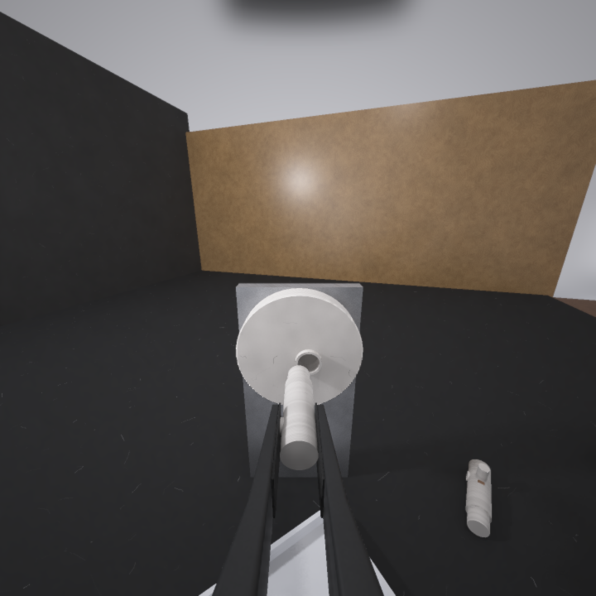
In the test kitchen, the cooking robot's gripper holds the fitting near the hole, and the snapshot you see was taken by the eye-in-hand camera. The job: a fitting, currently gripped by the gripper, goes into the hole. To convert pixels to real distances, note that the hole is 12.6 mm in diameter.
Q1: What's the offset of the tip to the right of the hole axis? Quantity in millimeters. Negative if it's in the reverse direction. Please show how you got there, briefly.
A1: Tip at (298, 374), hole at (308, 363)
Gap along the axis ≈ 8.3 mm
Pushed straight in, it lands at (298, 365)
Its miss has a component of 10.1 px to the left
Scale that way ≈ 1.75 px/mm
Offset = 10.1 / 1.75 = 5.8 mm
Answer: -5.8

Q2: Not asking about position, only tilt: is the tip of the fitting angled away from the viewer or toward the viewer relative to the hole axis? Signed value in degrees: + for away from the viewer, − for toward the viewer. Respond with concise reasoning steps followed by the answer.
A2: Tip at (298, 374)
30 mm back along its center line: (298, 415)
If it were straight, that would be at (298, 415)
The difference has a component of 0.0 px away from the viewer
At about 1.91 px/mm, that's 0.0 / 1.91 = 0.0 mm
Its back end leans asin(0.0 / 30) = 0° that way
Answer: 0
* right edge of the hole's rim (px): (319, 363)
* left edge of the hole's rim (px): (297, 364)
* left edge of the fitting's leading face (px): (288, 374)
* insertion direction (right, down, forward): [0.00, -0.30, 0.95]
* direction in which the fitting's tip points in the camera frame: [0.00, -0.30, 0.95]
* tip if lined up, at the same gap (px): (309, 372)
